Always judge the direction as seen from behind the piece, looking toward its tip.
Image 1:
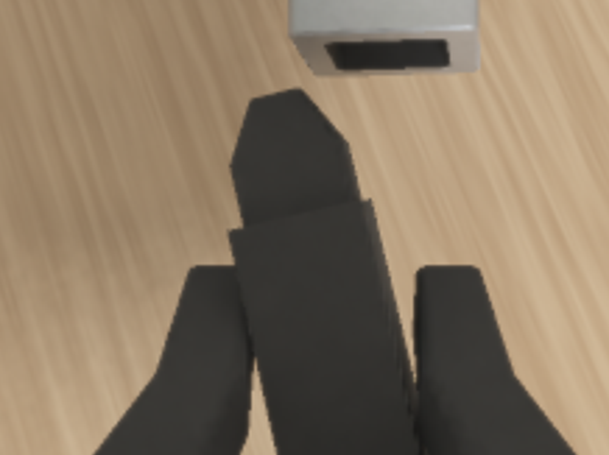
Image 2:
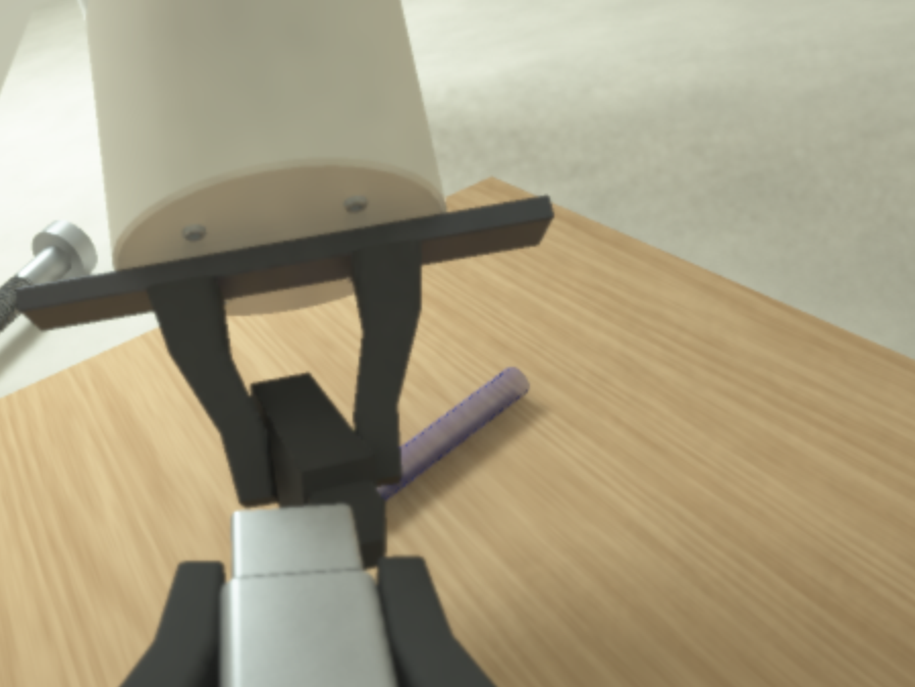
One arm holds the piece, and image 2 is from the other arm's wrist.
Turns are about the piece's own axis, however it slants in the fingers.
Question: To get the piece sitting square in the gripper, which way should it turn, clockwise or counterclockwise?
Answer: Clockwise
